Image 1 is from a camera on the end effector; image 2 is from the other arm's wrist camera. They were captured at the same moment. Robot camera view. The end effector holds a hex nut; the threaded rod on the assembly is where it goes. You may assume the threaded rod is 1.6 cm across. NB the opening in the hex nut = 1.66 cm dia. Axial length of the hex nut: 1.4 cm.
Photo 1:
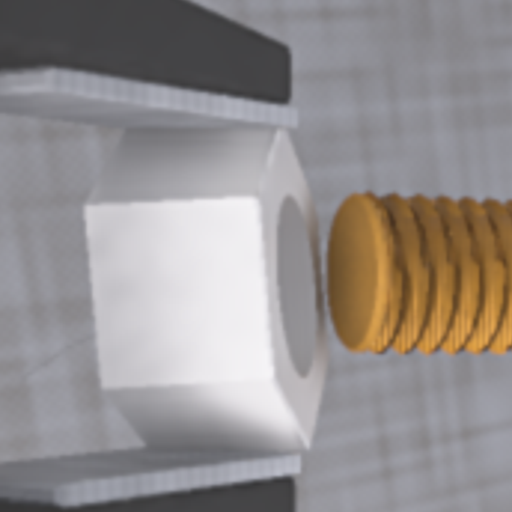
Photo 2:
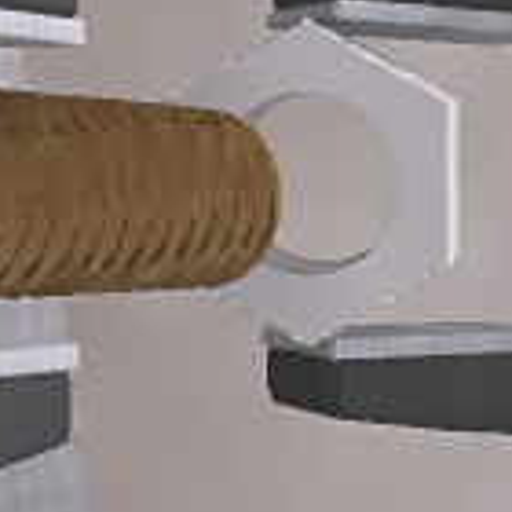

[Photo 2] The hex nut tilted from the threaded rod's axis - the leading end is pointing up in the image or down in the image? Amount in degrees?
4 degrees down
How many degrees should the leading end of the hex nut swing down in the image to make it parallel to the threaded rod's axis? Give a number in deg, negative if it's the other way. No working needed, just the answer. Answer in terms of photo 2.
-4
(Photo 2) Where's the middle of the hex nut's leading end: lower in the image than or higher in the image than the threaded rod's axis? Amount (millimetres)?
1 mm higher
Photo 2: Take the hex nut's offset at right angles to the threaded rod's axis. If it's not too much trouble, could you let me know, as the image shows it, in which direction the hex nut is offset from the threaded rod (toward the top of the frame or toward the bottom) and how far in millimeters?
Toward the top of the frame, 1 mm
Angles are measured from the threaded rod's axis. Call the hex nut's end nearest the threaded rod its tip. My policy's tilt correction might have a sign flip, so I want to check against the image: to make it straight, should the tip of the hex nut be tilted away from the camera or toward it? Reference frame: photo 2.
The tip should be tilted away from the camera.
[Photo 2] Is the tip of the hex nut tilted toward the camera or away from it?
toward
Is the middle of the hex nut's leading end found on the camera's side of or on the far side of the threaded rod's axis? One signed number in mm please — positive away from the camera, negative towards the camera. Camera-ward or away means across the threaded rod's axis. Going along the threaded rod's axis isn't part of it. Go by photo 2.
-5
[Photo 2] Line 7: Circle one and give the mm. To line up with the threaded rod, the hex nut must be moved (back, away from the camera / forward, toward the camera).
Back, away from the camera, 5 mm
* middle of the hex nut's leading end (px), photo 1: (297, 286)
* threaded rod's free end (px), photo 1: (350, 273)
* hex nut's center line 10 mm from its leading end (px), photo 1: (183, 292)
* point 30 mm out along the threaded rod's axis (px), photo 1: (1, 264)
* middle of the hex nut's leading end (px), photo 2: (307, 184)
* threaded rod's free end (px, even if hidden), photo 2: (214, 198)
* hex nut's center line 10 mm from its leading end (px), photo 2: (321, 177)
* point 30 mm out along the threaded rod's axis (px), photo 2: (402, 201)
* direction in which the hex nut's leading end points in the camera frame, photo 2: [0.06, 0.08, -0.99]
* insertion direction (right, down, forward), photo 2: [-0.42, 0.00, -0.91]
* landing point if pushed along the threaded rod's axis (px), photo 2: (261, 182)
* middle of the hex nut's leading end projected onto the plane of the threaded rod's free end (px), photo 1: (369, 288)
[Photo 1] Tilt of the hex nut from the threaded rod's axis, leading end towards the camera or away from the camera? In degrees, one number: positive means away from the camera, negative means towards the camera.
-29
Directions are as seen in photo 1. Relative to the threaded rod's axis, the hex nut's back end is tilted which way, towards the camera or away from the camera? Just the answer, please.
away
